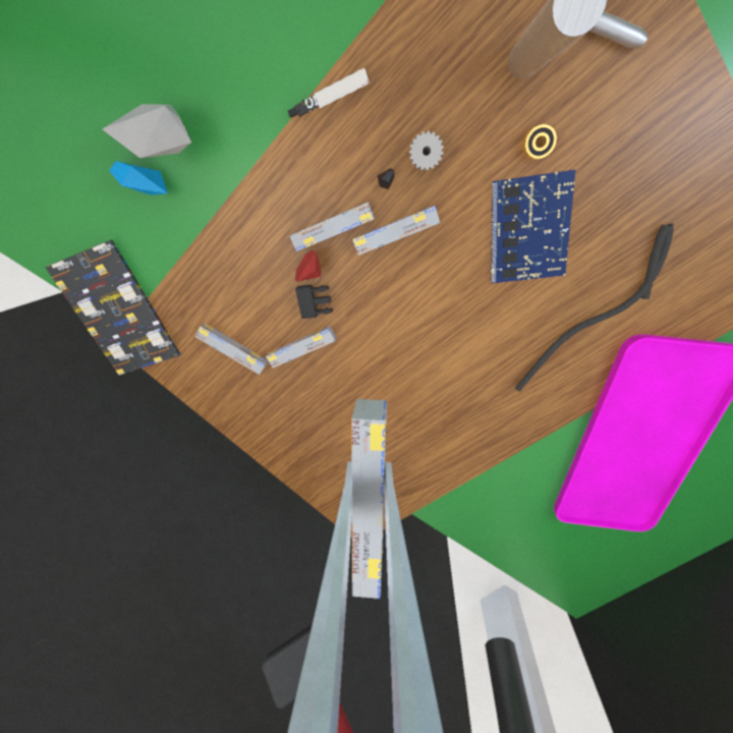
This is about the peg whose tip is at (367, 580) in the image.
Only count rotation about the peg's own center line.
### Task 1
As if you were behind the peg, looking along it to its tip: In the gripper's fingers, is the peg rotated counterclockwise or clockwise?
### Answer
clockwise
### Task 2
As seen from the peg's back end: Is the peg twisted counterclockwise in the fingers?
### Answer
no
